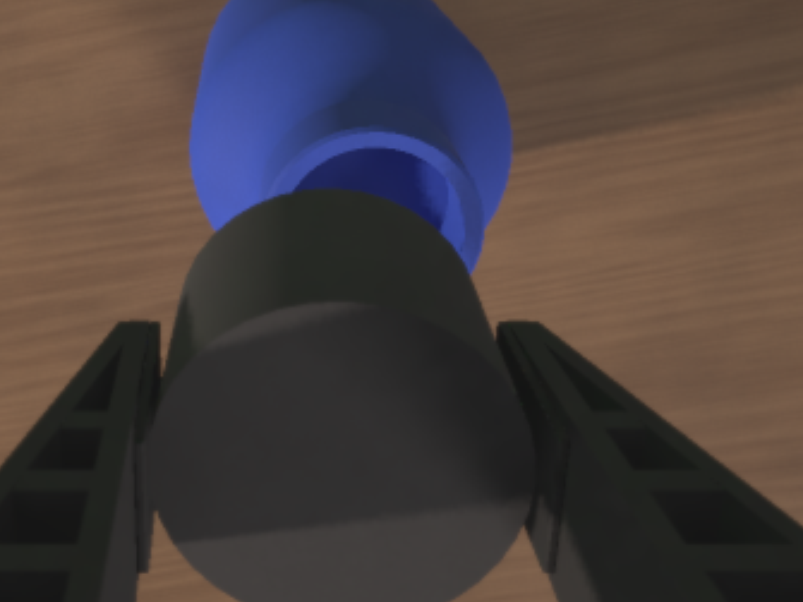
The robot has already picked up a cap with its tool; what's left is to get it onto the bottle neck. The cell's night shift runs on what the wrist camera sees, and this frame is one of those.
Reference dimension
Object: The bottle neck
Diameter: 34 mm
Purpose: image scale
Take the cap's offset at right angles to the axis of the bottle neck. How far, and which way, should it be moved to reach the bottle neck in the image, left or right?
8.8 mm right
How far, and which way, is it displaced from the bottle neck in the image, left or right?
8.8 mm left
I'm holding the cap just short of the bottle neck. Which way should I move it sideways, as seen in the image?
Right.
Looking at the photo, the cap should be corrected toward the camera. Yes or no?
Yes
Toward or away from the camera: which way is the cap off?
Away from the camera
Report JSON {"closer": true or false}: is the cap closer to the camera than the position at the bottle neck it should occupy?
{"closer": false}
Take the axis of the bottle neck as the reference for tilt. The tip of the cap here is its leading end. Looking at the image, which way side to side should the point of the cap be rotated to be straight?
Left
